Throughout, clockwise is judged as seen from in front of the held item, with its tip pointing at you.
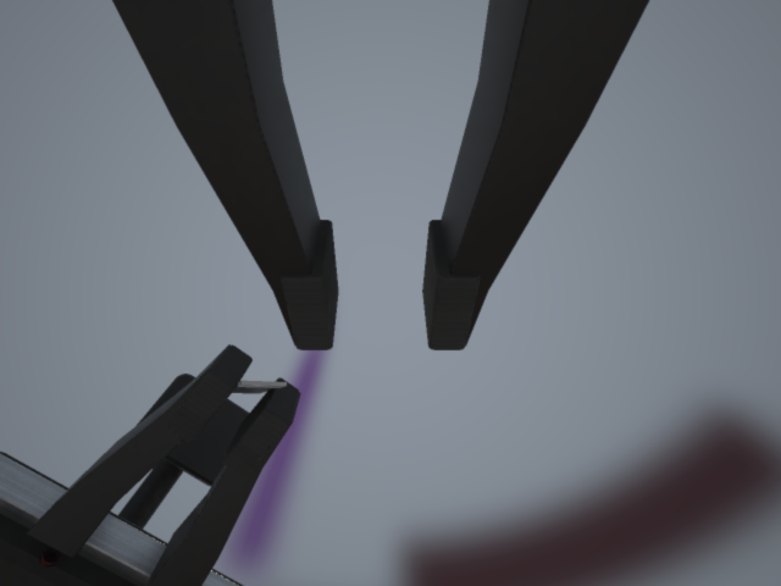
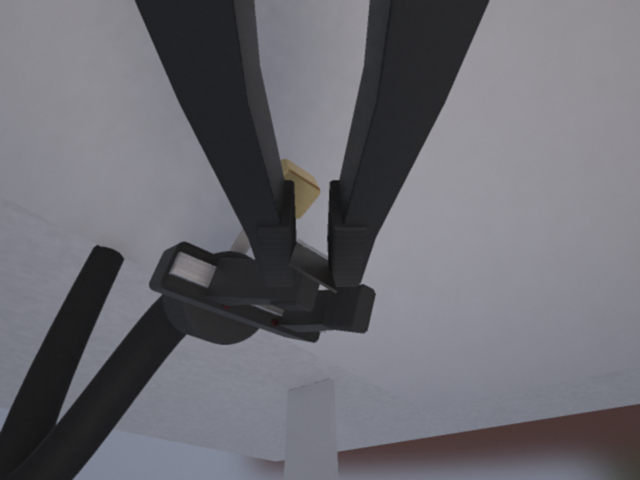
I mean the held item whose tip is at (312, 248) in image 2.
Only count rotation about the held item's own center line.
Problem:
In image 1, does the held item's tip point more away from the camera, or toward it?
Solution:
toward

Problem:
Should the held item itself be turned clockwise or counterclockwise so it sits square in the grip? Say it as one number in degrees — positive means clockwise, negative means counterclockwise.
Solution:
31
